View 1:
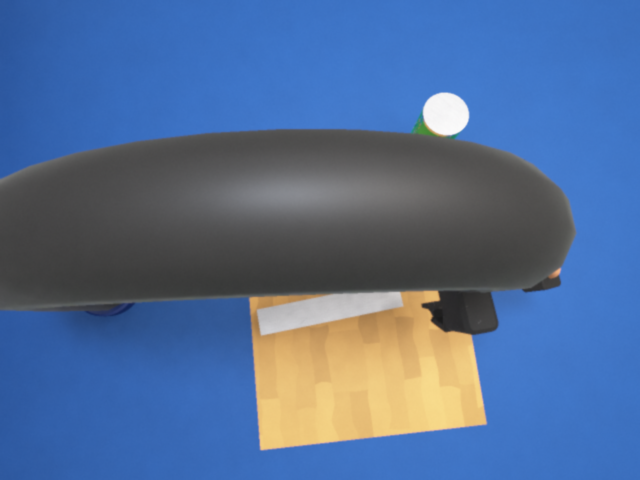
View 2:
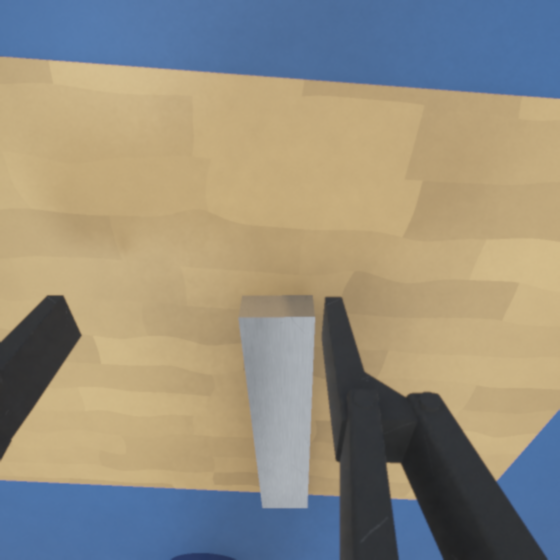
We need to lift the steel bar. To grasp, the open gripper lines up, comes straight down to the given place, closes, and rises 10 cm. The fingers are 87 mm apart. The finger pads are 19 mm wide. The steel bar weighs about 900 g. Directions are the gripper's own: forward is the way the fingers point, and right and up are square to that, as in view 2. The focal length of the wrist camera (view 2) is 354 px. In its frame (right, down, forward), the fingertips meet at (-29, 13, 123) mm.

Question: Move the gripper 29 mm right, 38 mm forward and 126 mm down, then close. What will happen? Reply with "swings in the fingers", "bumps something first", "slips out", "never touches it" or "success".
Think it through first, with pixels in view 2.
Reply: Open fingertips: (214, 425) and (349, 427)
Their height above the table: 9 mm
Way in: clear.
The fingers overlap it by 8 mm from their tips.
Width at the pads: 35 mm
Once gripped, the pads press on it head-on.
Weight: about 900 g
Center of mass: (281, 425), 1 mm horizontally from the middle of where it's gripped
The pads can hold that.
Answer: success
